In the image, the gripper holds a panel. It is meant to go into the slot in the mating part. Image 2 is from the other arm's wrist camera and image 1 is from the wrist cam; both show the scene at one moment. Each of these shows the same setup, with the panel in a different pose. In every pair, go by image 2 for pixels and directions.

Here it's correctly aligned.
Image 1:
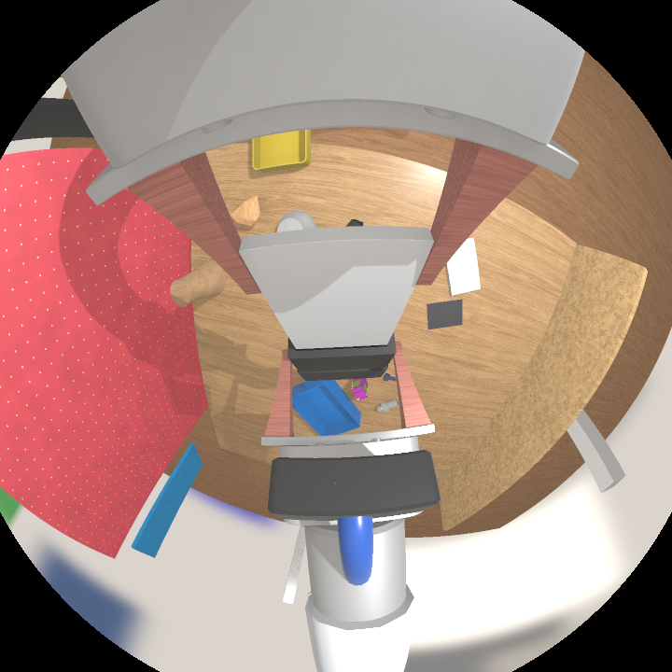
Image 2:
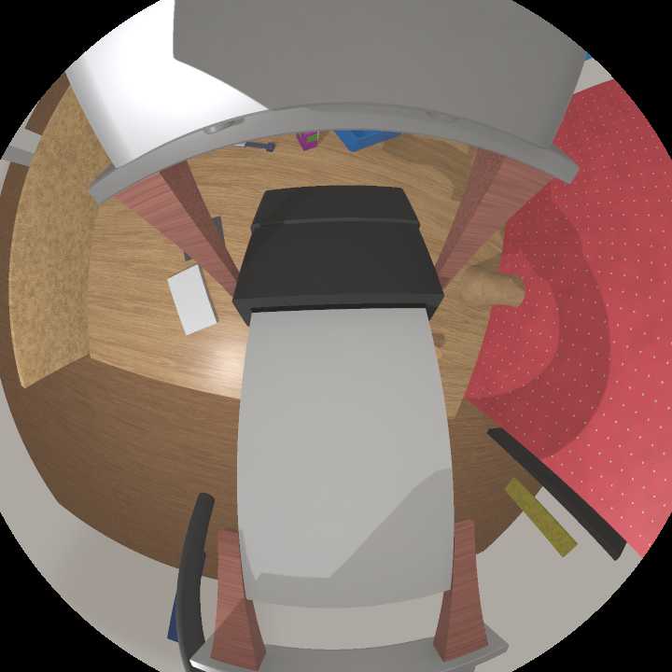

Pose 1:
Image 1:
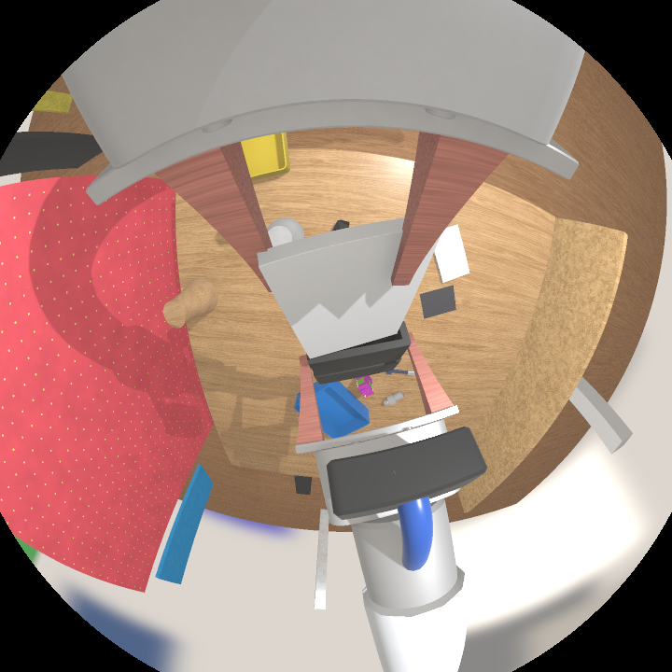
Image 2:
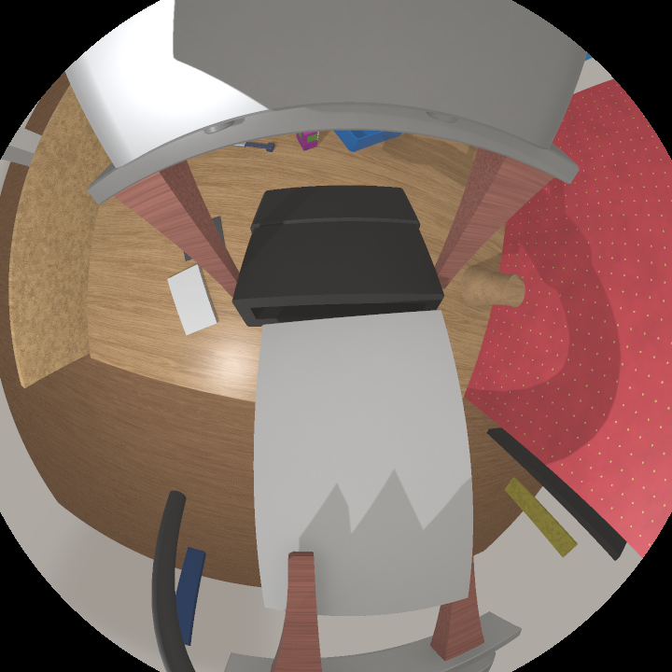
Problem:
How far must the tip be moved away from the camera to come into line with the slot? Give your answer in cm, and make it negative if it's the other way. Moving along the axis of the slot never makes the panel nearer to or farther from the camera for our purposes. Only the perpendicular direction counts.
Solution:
0.1
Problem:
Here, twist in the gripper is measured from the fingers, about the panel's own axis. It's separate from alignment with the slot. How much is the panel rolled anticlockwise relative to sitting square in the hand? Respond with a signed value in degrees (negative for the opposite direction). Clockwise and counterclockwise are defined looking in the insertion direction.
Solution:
14
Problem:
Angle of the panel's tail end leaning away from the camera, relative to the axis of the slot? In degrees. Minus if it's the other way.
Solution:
0
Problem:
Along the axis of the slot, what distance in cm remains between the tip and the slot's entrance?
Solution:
0.5 cm
